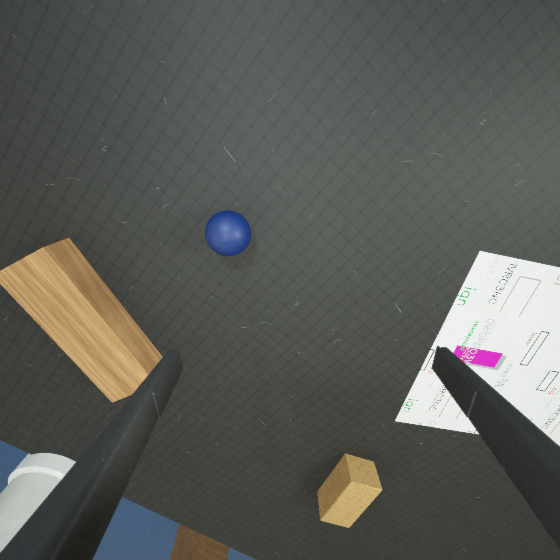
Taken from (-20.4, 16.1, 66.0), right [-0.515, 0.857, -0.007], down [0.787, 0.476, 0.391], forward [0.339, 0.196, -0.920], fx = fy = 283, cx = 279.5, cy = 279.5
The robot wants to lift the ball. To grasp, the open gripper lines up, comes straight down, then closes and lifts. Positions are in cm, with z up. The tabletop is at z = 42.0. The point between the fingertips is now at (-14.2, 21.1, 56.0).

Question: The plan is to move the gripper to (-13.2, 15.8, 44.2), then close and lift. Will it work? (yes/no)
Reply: yes

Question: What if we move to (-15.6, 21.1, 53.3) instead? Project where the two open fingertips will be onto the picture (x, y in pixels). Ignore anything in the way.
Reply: (209, 304) and (426, 303)

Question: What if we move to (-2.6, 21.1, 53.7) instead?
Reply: (121, 459) and (290, 459)

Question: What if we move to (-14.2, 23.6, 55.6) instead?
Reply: (233, 373) and (468, 372)

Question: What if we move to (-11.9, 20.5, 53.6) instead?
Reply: (168, 354) and (372, 353)

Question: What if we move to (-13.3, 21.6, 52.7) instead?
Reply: (203, 334) and (400, 333)

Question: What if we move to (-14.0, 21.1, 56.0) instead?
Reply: (179, 360) and (431, 359)

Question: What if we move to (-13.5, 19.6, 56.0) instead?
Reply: (141, 353) and (394, 352)

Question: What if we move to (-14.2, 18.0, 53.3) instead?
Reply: (142, 296) and (359, 295)
